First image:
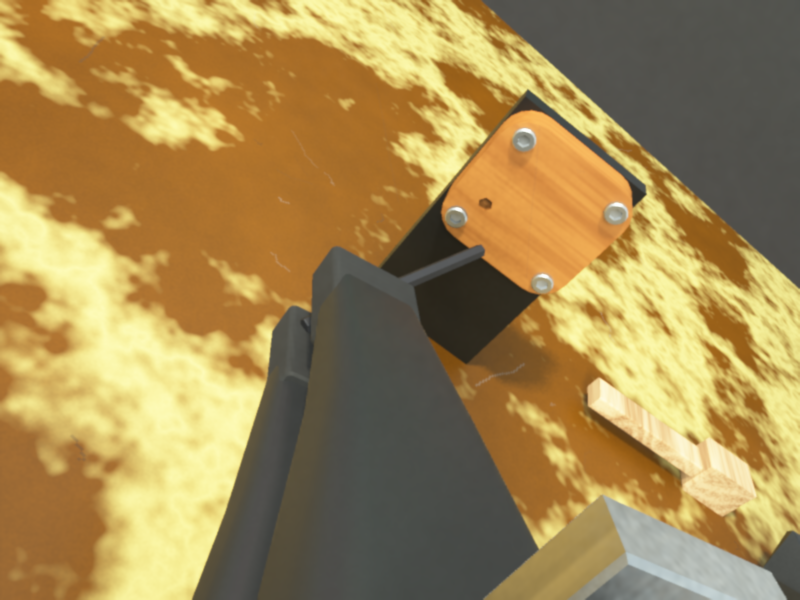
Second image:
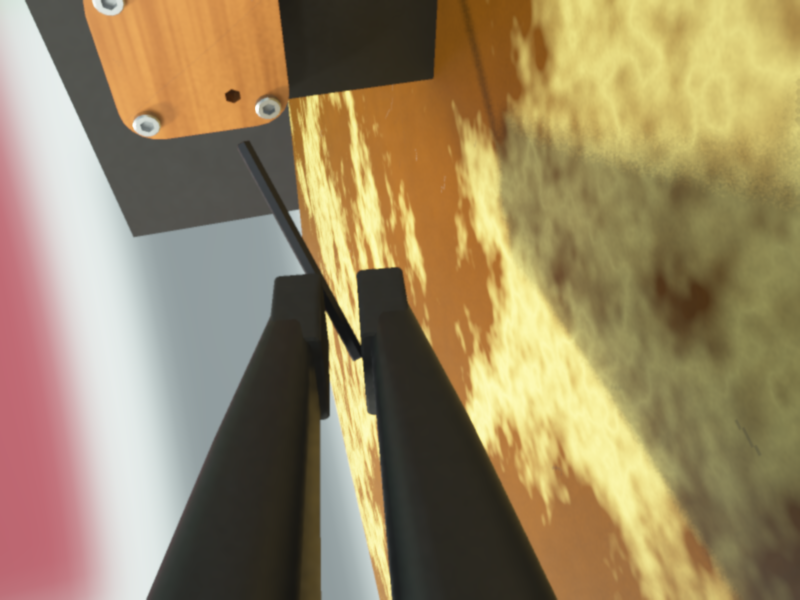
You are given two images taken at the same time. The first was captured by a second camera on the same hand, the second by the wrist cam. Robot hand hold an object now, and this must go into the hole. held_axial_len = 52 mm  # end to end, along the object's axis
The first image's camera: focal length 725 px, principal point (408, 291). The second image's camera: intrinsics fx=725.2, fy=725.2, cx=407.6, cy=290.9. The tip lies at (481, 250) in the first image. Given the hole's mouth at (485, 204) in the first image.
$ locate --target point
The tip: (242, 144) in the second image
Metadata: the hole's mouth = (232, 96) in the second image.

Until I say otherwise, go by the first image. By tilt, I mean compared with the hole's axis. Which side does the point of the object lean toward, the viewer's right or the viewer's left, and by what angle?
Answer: The viewer's right, 34°

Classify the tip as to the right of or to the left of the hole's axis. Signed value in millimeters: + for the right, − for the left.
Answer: 2.6

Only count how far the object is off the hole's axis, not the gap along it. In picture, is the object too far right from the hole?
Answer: Yes

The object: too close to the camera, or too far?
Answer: Too far

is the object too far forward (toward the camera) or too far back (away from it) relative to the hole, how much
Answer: too far back, 1.2 mm

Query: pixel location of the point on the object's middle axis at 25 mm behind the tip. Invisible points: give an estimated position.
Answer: (405, 282)

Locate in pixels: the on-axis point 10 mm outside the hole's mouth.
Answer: (479, 220)

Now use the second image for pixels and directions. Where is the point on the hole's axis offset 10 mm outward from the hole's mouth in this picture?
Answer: (237, 121)

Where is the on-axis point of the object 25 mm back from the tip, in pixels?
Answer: (297, 244)

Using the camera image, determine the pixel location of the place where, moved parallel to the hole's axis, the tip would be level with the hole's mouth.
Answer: (231, 85)

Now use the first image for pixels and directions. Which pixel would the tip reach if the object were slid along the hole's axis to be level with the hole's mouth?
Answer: (493, 211)
